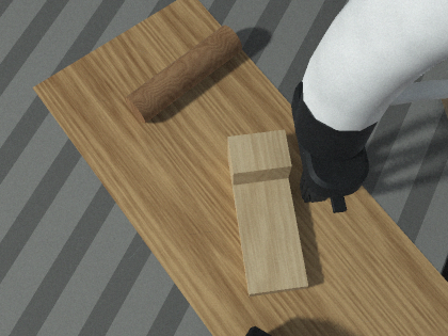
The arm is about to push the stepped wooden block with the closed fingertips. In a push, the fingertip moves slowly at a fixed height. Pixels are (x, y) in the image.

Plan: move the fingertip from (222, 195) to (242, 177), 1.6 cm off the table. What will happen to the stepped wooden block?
It slides, and turns clockwise by about 15° (seen from above).
